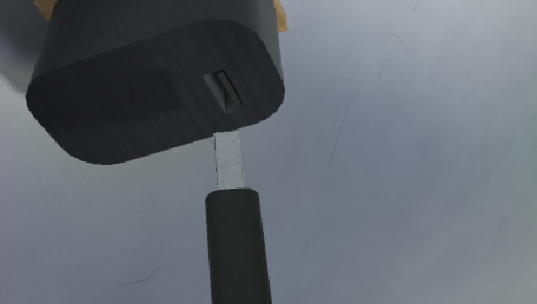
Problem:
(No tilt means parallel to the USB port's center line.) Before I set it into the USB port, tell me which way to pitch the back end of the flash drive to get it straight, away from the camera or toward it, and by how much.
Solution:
Toward the camera by 10°
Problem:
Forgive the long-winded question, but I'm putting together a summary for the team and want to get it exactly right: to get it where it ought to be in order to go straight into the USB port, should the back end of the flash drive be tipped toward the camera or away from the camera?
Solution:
Toward
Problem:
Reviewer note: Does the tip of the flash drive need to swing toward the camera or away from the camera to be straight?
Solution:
The tip needs to swing 10° away from the camera.
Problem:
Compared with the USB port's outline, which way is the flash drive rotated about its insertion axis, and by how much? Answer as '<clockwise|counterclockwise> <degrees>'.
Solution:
clockwise 21
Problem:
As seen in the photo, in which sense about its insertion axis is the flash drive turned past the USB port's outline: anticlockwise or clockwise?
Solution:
clockwise
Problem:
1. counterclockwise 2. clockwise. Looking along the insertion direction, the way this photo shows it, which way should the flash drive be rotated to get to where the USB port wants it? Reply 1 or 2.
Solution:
1
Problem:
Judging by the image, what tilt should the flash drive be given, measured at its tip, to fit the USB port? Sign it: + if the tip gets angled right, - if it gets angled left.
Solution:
4°
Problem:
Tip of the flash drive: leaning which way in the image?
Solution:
Left
